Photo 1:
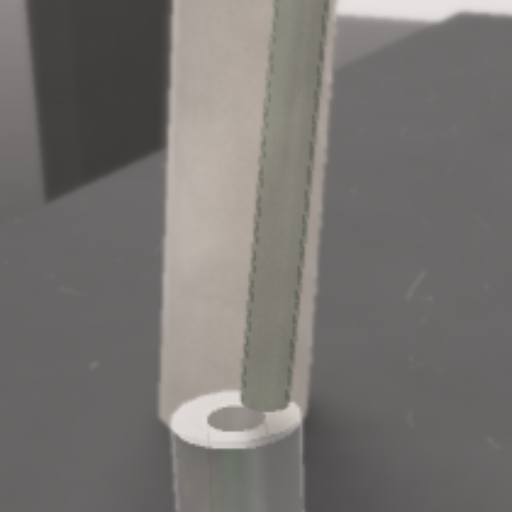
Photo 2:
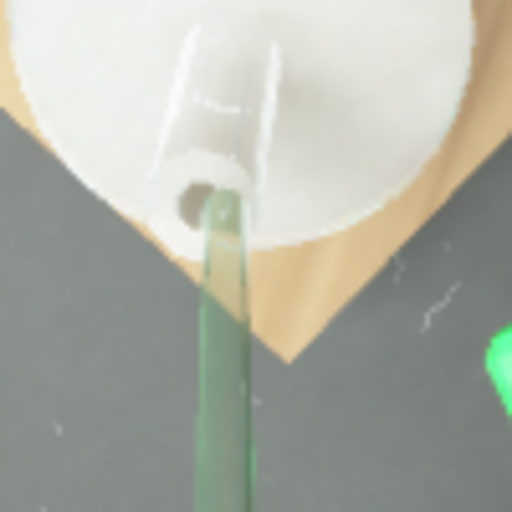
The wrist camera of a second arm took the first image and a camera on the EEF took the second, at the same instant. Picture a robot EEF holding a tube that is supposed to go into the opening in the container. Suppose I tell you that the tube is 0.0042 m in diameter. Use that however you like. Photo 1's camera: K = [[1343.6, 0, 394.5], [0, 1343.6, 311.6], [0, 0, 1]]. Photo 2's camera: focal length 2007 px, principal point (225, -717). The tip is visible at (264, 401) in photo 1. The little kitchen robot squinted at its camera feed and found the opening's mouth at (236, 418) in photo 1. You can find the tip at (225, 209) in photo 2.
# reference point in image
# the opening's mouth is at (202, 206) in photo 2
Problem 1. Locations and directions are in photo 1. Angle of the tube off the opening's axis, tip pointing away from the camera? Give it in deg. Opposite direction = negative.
-0.1
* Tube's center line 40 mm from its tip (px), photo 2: (225, 454)
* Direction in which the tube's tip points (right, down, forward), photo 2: [0.00, 0.00, 1.00]
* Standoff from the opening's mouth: 0.19 cm
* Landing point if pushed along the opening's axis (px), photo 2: (227, 199)
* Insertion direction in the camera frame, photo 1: [0.00, 0.93, 0.37]
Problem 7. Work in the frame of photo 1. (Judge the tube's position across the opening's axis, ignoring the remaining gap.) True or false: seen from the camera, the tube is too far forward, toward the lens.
True
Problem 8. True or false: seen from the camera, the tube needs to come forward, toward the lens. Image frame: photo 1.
False
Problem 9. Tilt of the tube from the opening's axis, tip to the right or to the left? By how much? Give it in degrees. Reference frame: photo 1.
Left, 6.7°
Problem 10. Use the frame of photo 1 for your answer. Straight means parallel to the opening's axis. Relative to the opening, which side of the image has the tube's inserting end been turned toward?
Left
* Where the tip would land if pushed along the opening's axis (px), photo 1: (265, 421)
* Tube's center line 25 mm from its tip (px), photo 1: (291, 109)
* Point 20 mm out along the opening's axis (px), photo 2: (178, 328)
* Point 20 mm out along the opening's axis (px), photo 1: (225, 192)
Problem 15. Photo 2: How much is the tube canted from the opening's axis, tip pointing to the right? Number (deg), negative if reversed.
-4.5
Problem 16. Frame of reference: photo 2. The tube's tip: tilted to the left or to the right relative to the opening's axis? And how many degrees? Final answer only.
Left, 4.5°
